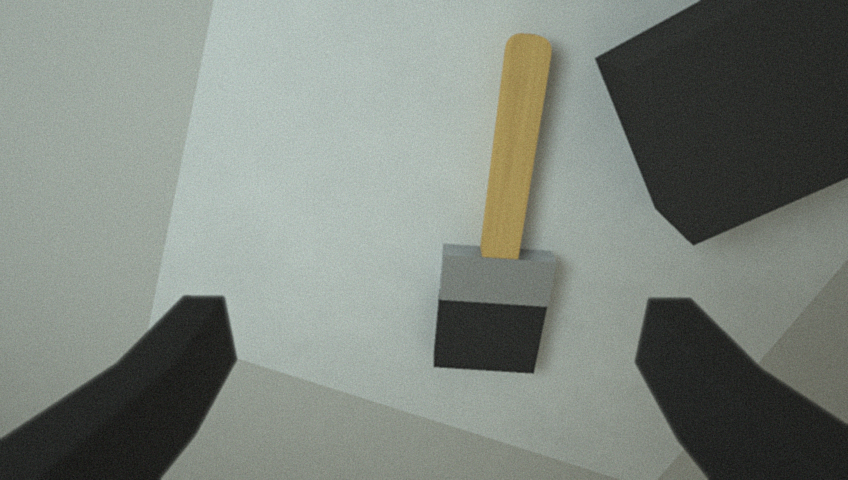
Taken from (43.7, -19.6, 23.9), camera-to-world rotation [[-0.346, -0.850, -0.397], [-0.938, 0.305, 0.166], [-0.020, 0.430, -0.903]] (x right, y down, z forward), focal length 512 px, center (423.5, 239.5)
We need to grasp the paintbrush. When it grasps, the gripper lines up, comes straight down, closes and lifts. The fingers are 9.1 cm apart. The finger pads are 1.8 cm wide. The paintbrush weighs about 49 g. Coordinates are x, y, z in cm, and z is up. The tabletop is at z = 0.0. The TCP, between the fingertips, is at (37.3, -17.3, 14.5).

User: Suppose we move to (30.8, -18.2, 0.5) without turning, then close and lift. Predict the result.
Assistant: It's held firmly, and lifts cleanly.

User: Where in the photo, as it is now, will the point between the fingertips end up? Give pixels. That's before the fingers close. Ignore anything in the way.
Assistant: (494, 264)

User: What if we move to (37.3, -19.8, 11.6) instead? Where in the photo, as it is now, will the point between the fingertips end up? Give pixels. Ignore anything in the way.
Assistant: (524, 240)

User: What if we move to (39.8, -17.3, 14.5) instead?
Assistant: (392, 234)
